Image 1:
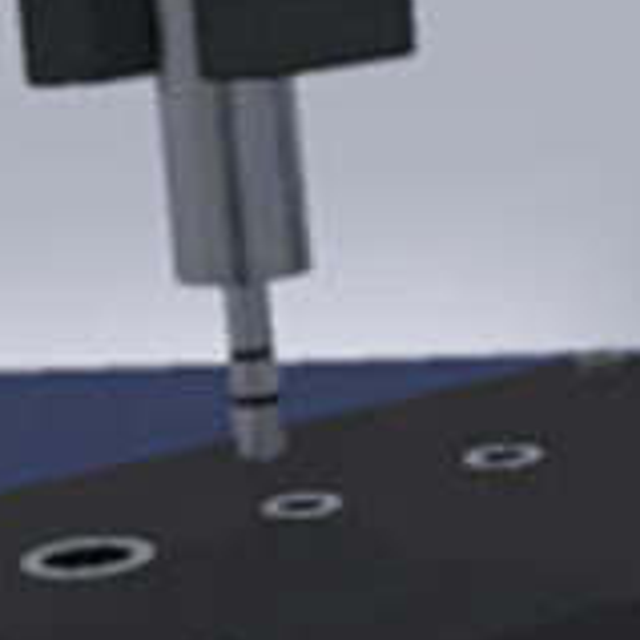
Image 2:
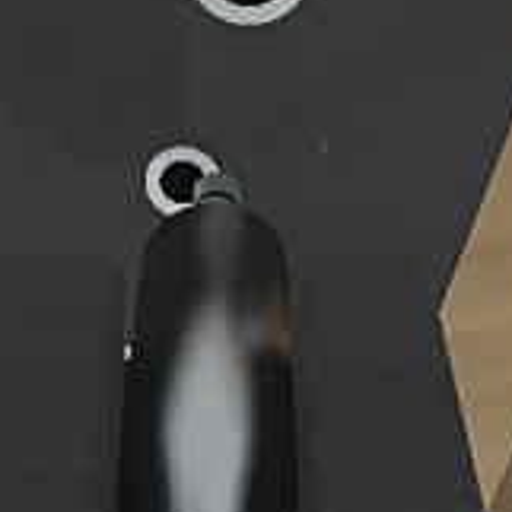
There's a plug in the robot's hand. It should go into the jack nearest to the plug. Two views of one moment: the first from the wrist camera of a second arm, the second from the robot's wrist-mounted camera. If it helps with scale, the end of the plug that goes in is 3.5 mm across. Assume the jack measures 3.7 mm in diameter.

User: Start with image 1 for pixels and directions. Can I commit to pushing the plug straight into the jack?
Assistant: No. Swing the plug's tail end 2° nearer to the camera, pivoting on its tip. Shift the plug 2.6 mm to the right and 1.4 mm nearer to the camera. Then slide it straight in.
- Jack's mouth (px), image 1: [301, 505]
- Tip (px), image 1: [262, 458]
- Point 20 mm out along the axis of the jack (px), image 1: [277, 243]
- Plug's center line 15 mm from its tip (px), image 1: [242, 261]
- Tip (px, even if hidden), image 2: [217, 190]
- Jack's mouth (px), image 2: [182, 182]
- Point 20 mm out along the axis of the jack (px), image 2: [164, 289]
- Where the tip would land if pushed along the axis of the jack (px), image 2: [219, 173]
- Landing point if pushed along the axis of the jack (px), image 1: [266, 503]
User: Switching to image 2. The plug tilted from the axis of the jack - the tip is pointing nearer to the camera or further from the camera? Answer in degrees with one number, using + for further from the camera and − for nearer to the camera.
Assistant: -1
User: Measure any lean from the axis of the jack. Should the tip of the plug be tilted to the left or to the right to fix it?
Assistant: The tip should be tilted to the right.
